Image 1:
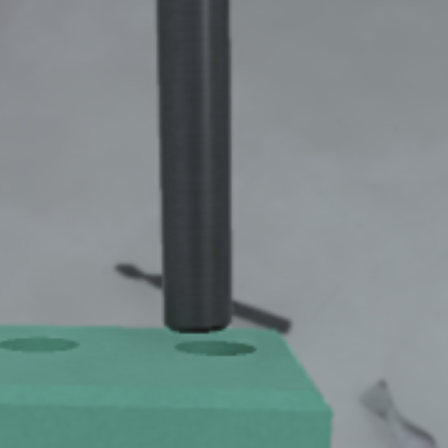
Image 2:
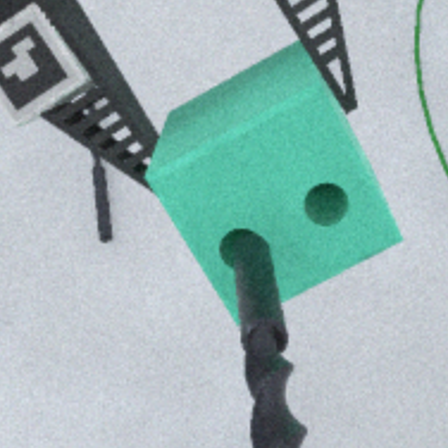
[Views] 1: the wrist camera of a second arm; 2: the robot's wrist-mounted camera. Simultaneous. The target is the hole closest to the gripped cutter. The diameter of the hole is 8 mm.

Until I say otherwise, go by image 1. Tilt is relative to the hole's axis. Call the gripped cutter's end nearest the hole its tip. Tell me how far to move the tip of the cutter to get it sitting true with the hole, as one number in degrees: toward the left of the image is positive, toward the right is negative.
3°
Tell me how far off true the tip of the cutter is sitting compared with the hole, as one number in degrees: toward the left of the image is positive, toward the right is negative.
-3°
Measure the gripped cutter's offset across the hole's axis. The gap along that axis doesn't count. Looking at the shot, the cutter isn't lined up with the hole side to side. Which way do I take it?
Right
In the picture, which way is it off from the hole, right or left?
left
